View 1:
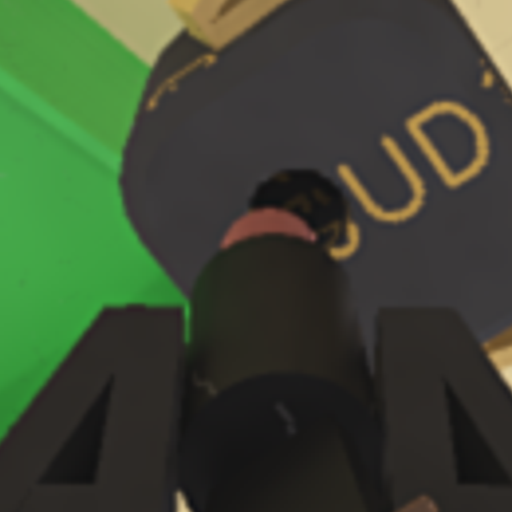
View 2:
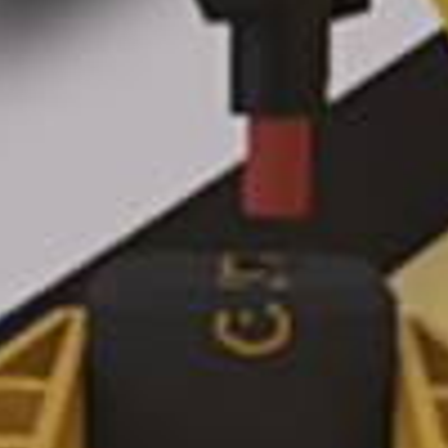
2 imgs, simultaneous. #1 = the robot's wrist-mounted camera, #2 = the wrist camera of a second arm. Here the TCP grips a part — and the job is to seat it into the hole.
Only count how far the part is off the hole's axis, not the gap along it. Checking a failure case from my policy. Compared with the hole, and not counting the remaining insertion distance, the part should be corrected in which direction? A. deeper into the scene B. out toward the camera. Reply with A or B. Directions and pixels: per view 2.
B
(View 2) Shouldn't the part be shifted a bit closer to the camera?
Yes
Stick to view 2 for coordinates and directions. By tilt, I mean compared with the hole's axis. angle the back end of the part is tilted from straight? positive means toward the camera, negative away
+3°
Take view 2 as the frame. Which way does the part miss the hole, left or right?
right
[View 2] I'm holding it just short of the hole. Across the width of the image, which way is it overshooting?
To the right.
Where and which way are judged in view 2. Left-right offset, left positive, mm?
-0.8 mm
